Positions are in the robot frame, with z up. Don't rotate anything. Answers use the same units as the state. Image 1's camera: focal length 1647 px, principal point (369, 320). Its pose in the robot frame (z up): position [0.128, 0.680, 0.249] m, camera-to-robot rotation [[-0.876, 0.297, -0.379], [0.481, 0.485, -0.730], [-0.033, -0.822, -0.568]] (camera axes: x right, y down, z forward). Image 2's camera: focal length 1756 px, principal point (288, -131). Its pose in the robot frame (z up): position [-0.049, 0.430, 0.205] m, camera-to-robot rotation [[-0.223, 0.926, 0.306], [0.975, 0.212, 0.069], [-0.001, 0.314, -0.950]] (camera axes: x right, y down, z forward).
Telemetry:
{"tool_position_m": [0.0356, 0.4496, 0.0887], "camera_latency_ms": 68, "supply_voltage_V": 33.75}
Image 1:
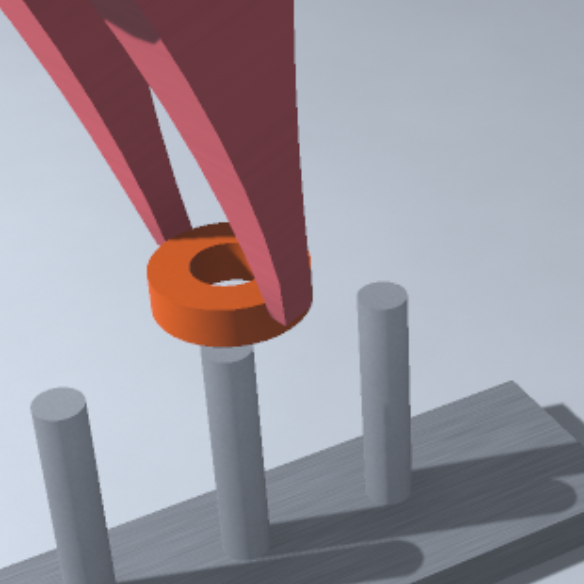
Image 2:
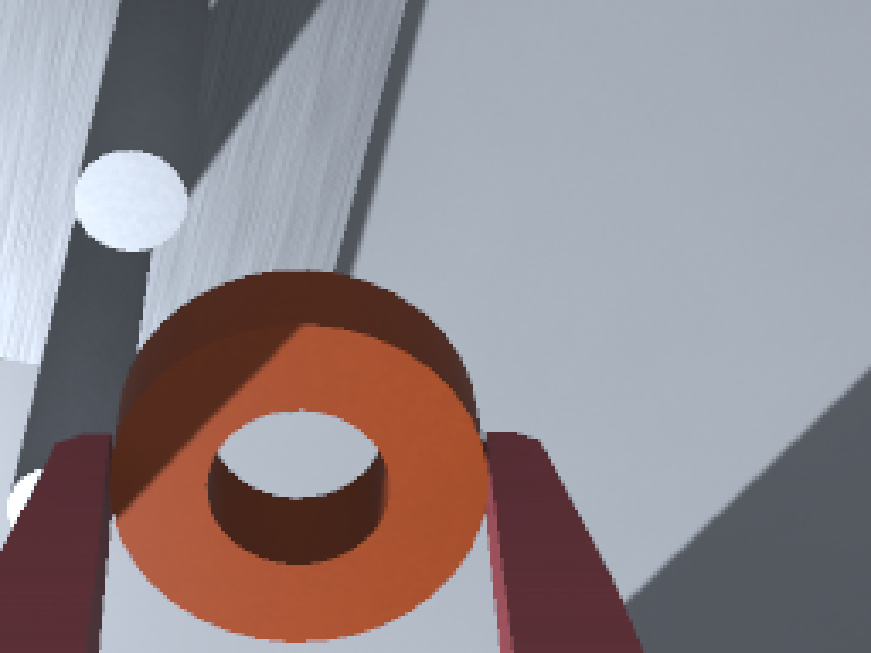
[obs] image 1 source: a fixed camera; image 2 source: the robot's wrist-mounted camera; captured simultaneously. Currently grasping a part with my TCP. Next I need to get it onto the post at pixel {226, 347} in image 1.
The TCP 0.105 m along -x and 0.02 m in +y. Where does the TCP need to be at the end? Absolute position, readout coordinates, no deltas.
[-0.0694, 0.4696, 0.0887]

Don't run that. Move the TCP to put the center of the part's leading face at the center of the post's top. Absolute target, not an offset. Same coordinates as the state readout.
[0.0311, 0.4329, 0.0666]
